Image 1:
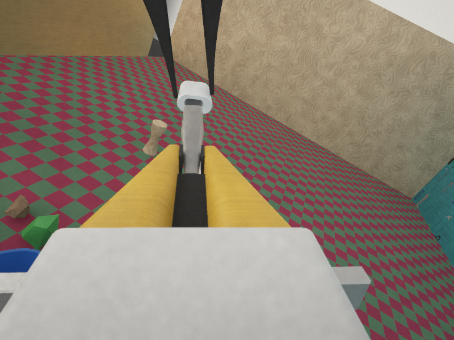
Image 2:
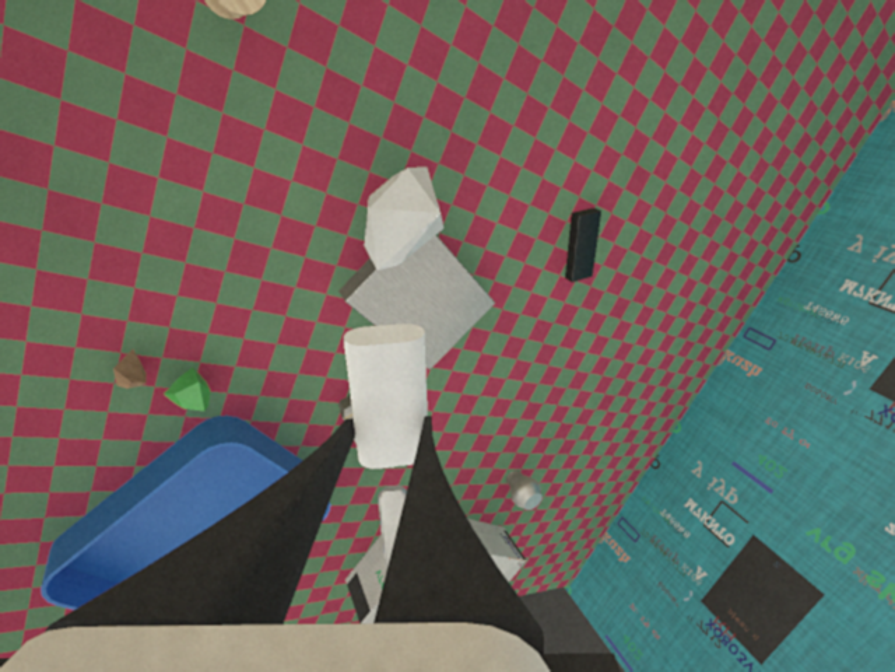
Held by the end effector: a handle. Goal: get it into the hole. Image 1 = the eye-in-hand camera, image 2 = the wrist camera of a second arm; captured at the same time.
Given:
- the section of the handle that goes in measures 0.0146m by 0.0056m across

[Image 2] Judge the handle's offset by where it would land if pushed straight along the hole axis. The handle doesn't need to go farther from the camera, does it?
Yes, it does.
